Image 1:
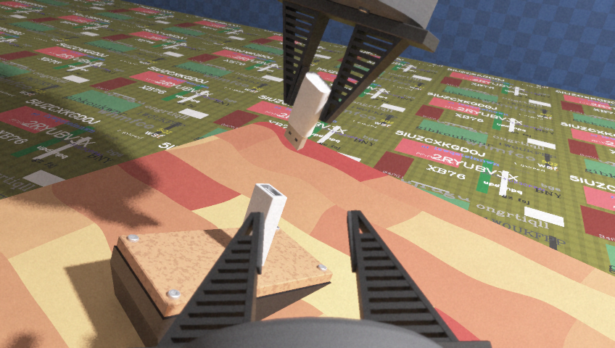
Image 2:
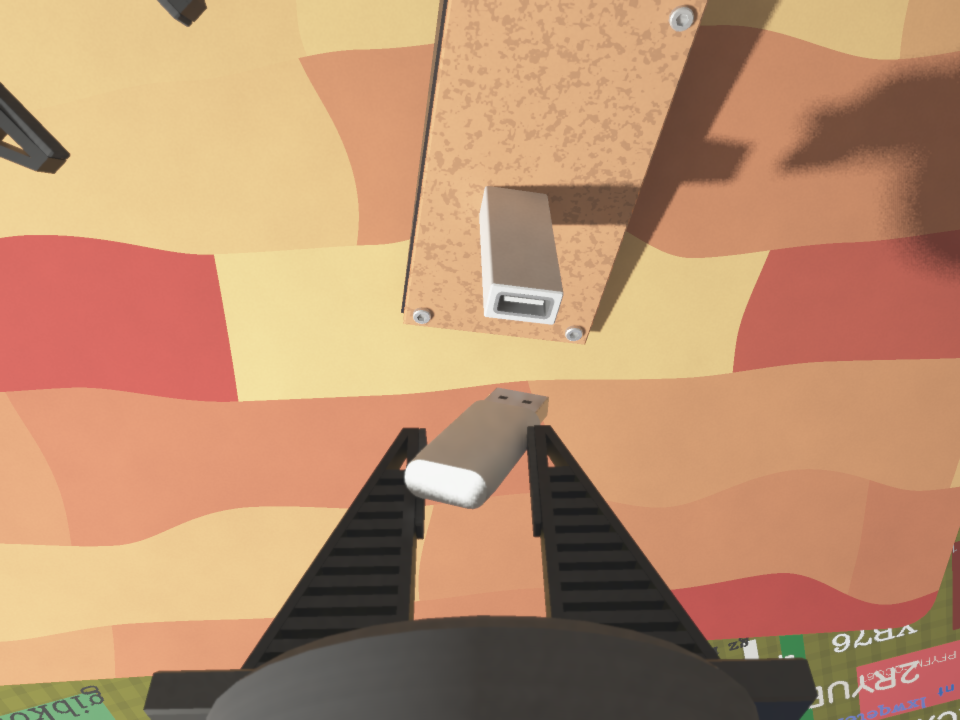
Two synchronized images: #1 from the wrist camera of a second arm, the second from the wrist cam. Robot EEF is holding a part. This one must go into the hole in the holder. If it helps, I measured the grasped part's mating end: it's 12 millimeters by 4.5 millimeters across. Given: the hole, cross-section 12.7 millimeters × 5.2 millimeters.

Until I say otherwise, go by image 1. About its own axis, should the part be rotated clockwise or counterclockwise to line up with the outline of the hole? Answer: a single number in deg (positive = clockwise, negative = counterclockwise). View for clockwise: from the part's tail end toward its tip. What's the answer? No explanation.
10

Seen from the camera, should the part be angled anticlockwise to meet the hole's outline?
No

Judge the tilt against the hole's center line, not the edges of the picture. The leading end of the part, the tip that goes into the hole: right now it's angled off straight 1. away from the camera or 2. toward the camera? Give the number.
1
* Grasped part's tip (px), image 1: [293, 141]
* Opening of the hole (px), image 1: [271, 190]
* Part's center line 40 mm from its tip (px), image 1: [315, 88]
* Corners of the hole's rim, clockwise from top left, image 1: [261, 185], [268, 185], [281, 195], [274, 195]
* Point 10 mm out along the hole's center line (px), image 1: [276, 174]
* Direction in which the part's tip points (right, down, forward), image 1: [-0.29, 0.58, 0.76]
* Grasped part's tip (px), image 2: [522, 401]
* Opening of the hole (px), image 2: [523, 305]
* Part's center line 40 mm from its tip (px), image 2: [454, 474]
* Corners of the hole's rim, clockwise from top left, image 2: [500, 294], [551, 300], [546, 316], [496, 310]
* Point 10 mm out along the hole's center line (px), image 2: [526, 332]
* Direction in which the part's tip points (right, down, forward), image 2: [0.34, -0.27, 0.90]
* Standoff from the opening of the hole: 30.6 mm
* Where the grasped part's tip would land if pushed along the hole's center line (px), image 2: [513, 311]
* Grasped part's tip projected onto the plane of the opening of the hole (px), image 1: [276, 191]

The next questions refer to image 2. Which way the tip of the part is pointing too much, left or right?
It points too much to the right.
